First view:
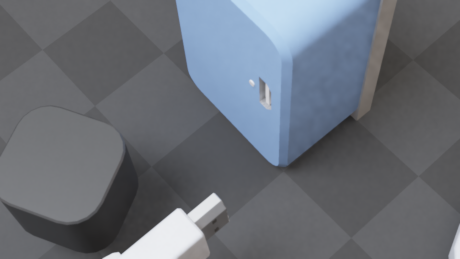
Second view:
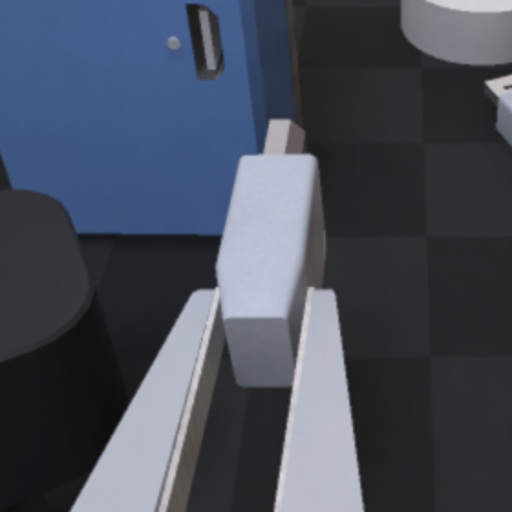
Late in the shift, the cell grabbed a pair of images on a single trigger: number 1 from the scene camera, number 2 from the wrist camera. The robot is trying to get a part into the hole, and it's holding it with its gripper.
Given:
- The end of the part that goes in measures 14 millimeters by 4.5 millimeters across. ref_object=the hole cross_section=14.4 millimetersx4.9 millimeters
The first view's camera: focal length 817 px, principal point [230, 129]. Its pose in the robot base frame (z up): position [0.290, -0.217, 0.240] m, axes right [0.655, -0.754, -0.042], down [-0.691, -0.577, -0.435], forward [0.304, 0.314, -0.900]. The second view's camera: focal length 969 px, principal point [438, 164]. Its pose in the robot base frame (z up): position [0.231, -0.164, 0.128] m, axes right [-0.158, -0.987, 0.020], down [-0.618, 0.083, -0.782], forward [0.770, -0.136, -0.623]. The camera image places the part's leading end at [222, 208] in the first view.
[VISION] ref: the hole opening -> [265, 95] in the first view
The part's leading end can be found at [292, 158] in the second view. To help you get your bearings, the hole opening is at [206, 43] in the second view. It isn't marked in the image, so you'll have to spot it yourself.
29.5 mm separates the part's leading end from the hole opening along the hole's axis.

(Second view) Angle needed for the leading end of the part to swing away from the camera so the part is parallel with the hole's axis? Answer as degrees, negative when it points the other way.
+1

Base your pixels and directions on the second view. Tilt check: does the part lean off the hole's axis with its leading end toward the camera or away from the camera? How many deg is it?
1° toward

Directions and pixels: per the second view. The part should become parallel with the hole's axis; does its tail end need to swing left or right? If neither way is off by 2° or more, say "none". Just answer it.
none

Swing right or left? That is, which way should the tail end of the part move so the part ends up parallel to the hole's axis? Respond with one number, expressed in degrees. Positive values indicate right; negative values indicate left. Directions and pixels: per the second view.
-1
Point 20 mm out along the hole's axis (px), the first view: [208, 139]
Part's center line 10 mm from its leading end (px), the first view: [192, 233]
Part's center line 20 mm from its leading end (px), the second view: [275, 262]
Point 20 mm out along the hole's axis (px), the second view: [181, 115]
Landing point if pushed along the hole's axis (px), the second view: [312, 46]
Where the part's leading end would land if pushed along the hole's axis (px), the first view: [308, 139]

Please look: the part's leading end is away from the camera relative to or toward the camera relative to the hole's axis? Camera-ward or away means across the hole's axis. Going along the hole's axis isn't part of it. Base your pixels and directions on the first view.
Toward

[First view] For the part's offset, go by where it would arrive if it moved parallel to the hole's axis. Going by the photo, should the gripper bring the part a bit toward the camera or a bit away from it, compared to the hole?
A bit away from the camera, 6 mm.
